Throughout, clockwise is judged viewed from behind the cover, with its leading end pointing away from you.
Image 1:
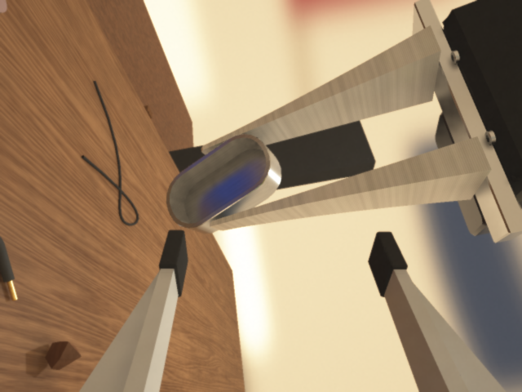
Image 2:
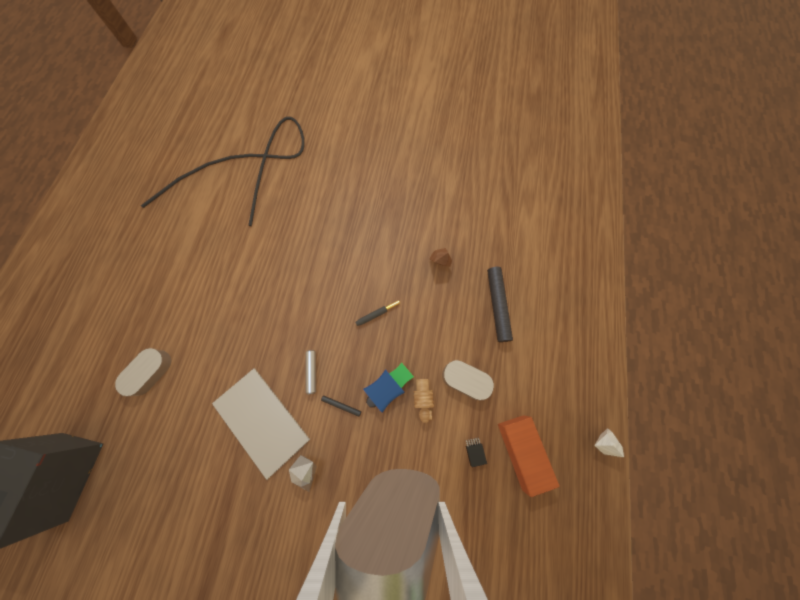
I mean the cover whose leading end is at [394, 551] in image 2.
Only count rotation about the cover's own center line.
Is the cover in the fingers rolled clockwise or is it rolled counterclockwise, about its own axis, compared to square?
clockwise
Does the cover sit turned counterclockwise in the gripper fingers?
no
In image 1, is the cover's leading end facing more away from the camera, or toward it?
toward
